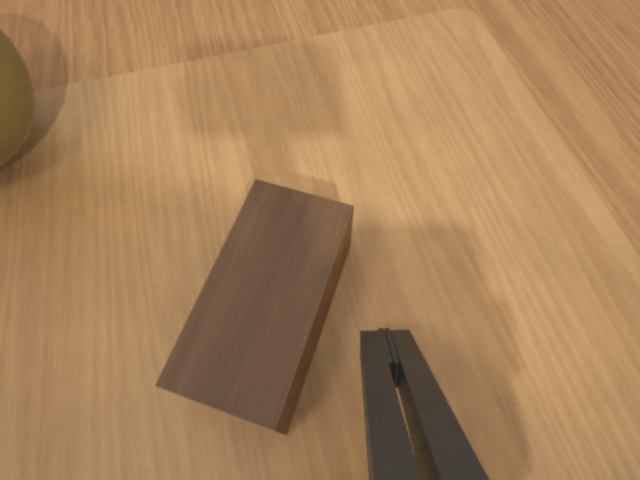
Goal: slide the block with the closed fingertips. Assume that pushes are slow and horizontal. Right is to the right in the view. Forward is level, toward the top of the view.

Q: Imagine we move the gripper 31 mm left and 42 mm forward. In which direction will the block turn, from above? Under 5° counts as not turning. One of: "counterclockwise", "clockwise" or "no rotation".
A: counterclockwise

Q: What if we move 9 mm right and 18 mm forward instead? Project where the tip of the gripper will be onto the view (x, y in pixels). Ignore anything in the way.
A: [405, 285]

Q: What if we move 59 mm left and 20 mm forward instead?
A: [202, 280]
